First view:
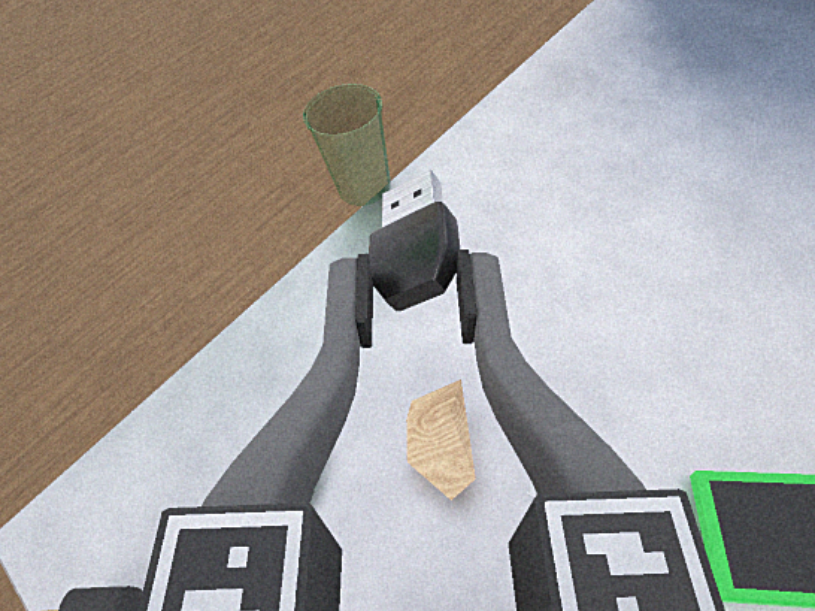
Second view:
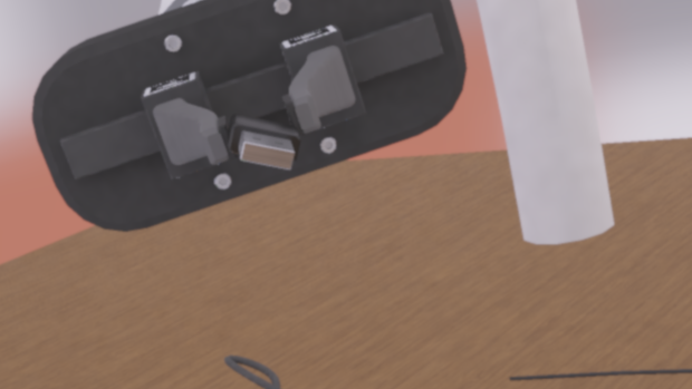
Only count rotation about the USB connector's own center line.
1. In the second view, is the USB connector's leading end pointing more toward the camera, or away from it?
toward
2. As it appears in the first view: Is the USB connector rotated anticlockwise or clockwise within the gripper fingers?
anticlockwise
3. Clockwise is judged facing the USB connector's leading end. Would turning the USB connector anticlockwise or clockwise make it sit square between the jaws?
anticlockwise
